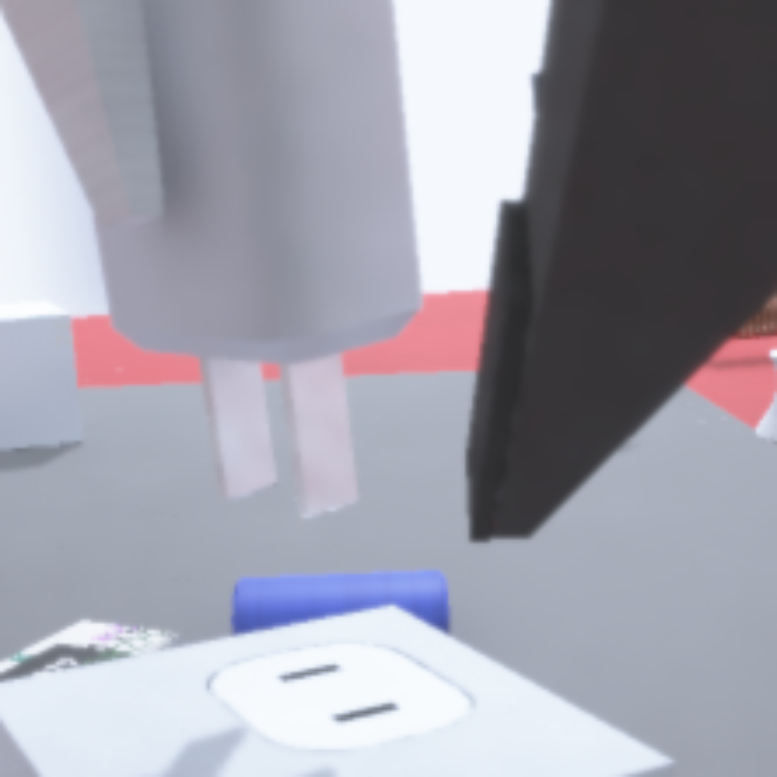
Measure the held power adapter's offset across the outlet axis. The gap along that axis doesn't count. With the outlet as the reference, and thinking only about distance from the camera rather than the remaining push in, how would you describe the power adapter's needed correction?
Closer to the camera
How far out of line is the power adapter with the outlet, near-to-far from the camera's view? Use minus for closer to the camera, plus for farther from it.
+4 mm
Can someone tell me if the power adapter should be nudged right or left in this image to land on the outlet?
It should be nudged right.
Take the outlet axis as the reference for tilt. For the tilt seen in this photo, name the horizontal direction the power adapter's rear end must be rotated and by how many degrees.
Right, 4°
